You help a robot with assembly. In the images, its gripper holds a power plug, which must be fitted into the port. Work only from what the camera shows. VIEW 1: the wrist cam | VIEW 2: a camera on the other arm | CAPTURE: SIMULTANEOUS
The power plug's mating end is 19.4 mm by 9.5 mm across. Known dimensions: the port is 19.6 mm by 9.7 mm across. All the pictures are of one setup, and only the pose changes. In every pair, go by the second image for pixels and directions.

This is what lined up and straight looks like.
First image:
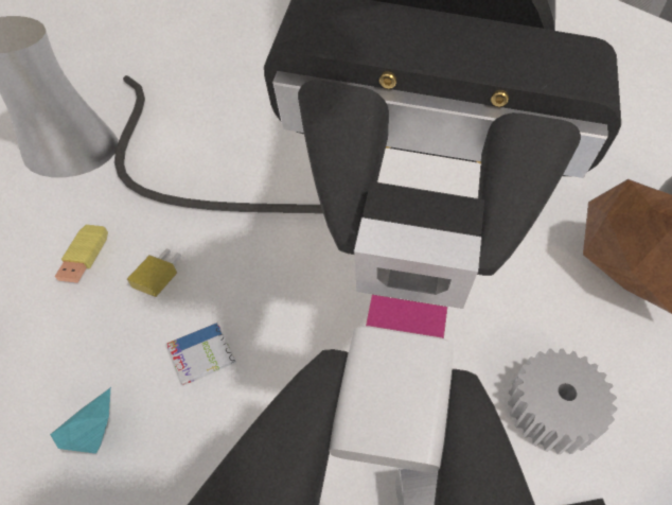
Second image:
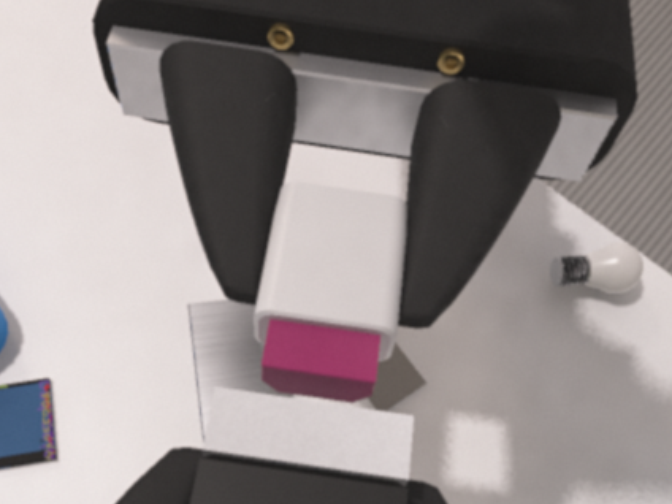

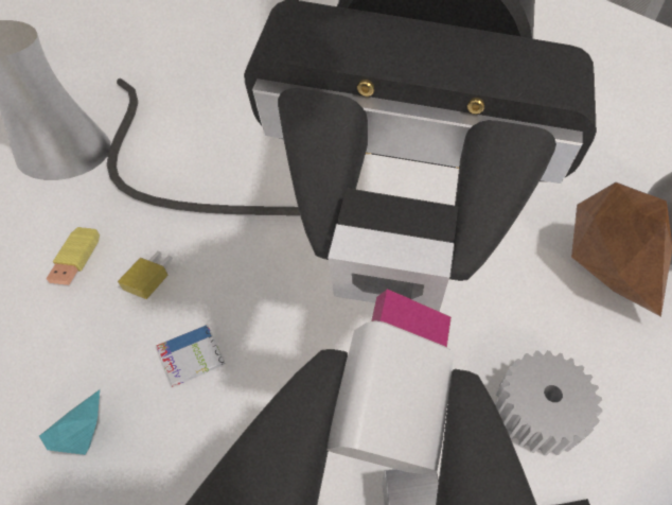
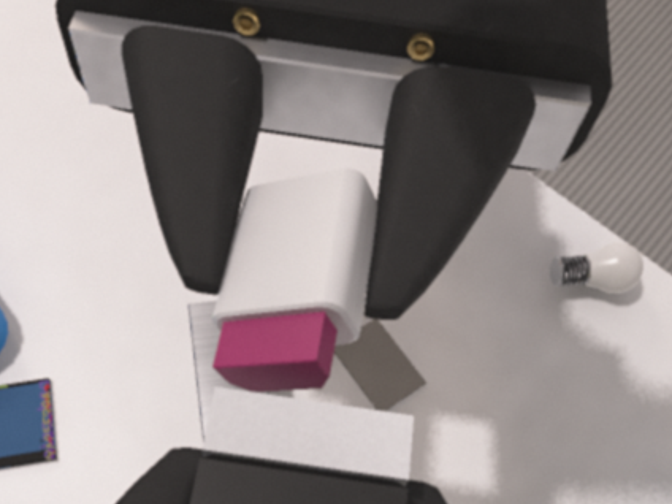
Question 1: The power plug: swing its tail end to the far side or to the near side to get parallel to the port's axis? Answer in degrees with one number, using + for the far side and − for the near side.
0
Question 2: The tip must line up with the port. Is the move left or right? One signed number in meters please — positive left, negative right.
-0.0072
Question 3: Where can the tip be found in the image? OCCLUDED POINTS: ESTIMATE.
[274, 378]

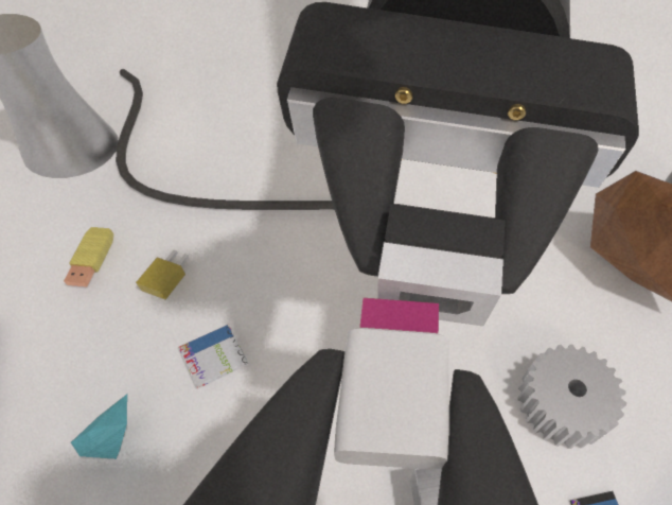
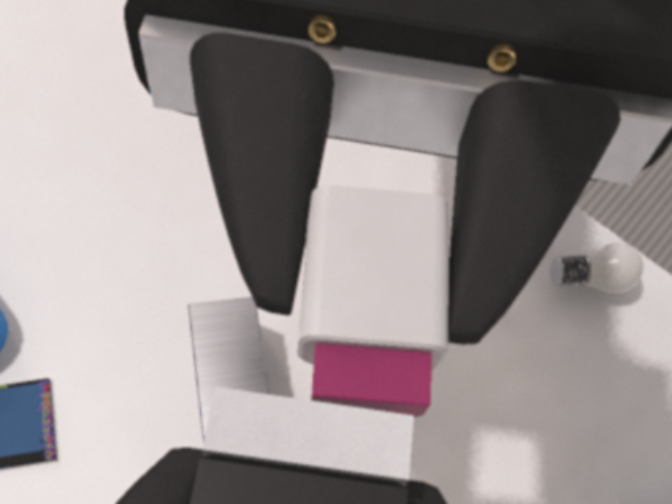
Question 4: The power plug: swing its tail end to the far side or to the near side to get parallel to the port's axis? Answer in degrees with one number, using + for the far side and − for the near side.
7
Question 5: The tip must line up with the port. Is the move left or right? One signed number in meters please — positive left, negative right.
0.0092
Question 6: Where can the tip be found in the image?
[367, 409]

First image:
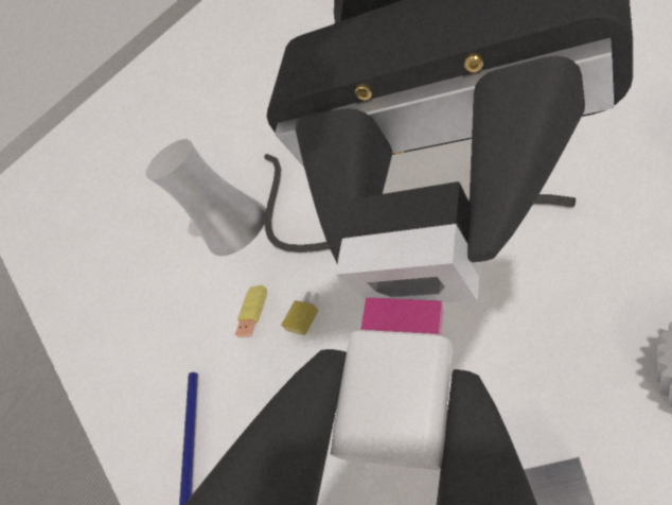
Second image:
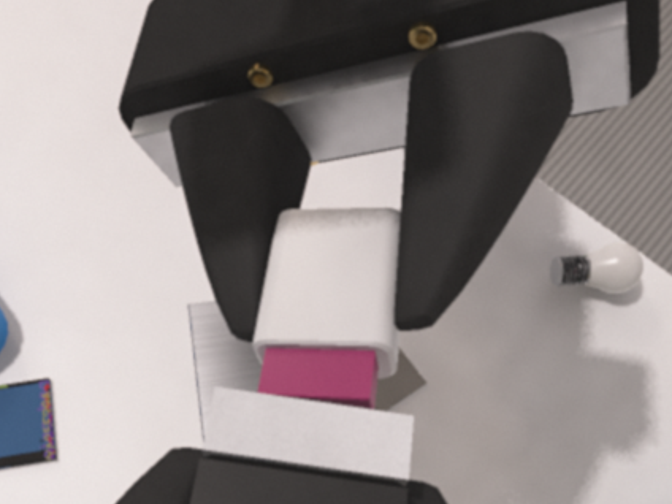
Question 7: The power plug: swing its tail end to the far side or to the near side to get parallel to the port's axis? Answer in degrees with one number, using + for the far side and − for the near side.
0
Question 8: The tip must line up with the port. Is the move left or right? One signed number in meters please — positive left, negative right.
0.0007
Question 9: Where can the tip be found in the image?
[317, 409]
